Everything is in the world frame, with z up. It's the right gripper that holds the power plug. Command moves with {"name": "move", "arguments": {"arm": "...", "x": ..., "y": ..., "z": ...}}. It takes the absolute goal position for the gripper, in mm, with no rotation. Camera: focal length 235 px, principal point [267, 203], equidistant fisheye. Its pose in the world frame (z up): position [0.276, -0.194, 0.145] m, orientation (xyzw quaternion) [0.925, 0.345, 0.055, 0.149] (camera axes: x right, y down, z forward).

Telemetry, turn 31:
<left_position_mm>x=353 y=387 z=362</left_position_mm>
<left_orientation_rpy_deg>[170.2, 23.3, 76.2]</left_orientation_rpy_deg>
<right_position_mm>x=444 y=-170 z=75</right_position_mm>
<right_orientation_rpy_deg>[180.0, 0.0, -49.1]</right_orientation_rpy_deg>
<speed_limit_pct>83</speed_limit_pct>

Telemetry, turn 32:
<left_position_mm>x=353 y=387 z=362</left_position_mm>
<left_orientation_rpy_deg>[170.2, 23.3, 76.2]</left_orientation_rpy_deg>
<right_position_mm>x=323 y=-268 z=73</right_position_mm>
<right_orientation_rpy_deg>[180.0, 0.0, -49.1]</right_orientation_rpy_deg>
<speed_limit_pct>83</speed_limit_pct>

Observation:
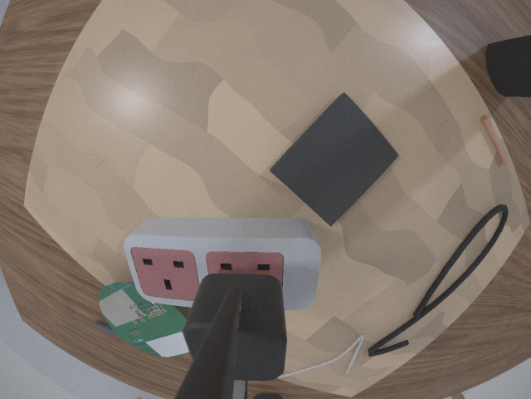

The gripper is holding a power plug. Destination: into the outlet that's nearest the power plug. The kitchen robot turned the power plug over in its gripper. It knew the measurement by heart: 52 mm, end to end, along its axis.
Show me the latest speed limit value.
83%
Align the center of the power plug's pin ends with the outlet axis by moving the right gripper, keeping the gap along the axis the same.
{"name": "move", "arguments": {"arm": "right", "x": 323, "y": -268, "z": 73}}
